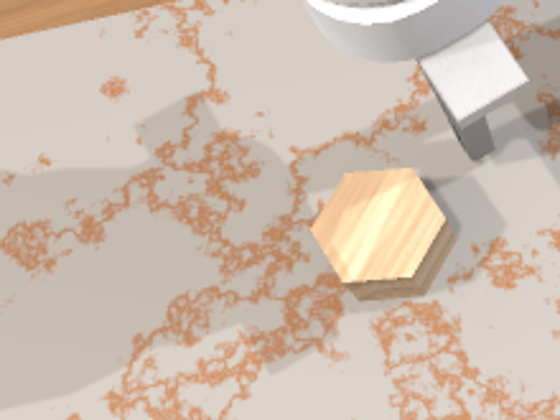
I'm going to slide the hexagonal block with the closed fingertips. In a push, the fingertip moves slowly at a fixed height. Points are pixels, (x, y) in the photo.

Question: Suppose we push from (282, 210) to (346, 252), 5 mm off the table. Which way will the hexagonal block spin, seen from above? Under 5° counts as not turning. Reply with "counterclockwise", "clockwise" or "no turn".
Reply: counterclockwise
